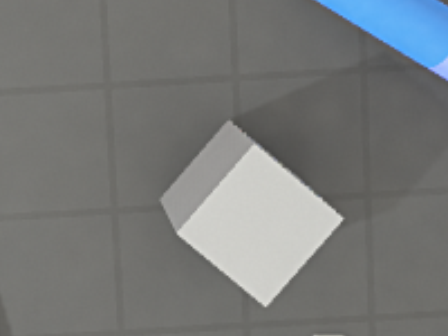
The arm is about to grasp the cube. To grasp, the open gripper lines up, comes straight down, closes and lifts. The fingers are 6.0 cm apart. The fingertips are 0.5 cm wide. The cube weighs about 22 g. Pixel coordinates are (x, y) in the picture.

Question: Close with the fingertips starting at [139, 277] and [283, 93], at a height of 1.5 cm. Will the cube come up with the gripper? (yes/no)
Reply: yes
